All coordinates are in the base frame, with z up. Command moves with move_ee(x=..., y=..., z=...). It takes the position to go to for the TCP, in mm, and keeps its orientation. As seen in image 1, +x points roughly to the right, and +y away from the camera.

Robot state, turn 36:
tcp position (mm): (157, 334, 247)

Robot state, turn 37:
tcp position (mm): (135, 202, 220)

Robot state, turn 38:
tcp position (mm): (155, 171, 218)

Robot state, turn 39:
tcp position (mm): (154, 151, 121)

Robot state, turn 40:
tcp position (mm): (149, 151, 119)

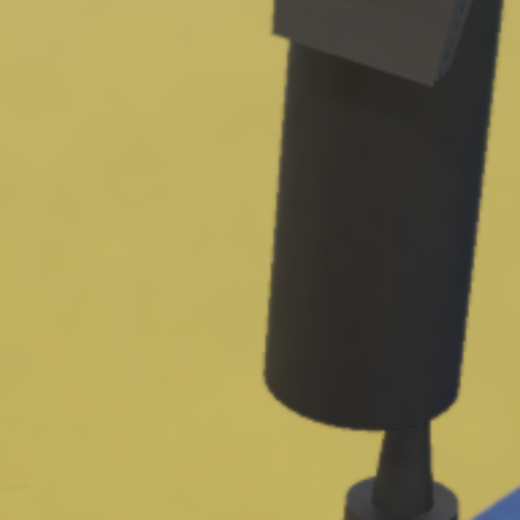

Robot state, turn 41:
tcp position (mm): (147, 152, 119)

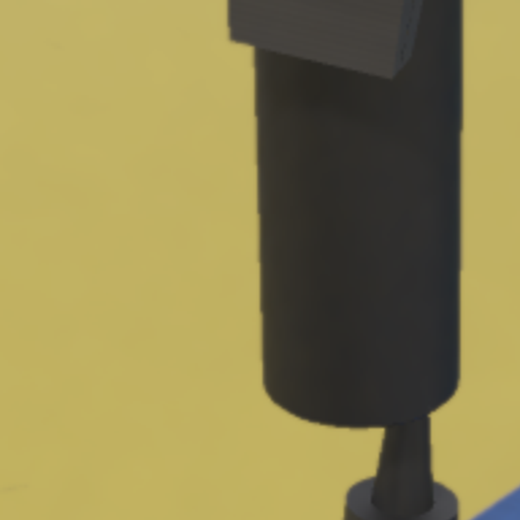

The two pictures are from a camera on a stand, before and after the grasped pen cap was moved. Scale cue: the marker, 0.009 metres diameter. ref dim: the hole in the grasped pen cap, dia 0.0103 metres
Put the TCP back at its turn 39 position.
move_ee(x=154, y=151, z=121)
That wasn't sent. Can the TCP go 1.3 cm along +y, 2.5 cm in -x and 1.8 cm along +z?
move_ee(x=122, y=165, z=137)
